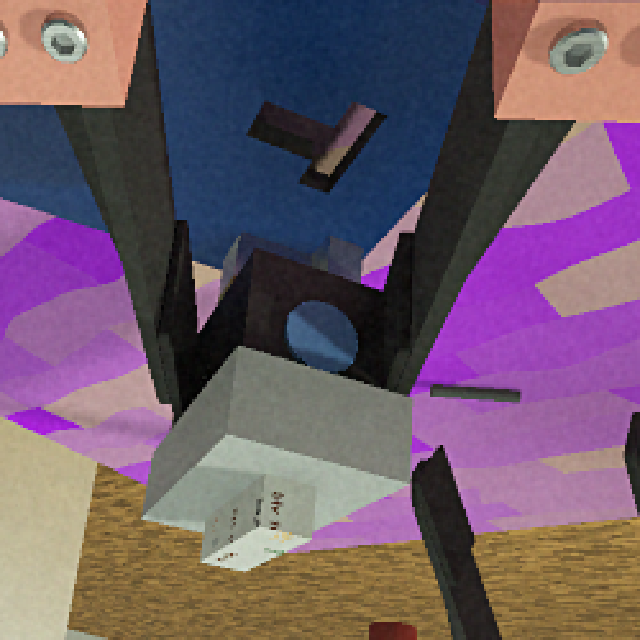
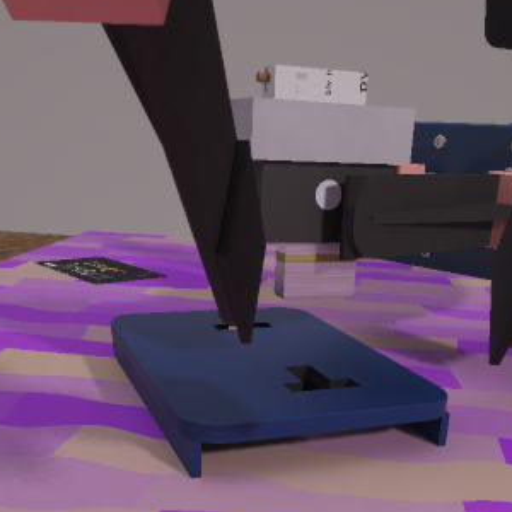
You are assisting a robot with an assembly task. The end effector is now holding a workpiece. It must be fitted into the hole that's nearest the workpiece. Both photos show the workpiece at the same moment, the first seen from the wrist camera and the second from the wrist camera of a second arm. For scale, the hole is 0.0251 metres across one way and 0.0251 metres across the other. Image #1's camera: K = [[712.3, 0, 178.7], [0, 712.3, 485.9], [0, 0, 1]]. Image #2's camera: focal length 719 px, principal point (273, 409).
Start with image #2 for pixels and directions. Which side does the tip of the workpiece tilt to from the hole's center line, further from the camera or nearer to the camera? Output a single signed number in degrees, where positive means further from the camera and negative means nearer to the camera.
-1

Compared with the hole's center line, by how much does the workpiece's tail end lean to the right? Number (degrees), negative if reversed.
0

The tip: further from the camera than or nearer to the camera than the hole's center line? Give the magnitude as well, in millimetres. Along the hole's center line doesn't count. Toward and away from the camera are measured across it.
nearer, 1.9 mm

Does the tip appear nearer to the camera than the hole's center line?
yes
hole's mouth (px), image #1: (306, 138)
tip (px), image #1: (283, 260)
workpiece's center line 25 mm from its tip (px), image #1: (272, 361)
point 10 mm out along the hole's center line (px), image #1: (303, 173)
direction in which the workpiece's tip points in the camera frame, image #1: [0.14, -0.93, 0.35]
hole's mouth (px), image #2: (311, 377)
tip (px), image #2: (302, 291)
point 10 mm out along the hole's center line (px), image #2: (313, 349)
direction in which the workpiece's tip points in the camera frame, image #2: [-0.04, 0.94, 0.35]
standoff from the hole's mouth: 29.8 mm
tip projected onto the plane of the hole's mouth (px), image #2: (297, 377)
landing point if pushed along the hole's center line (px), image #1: (294, 154)
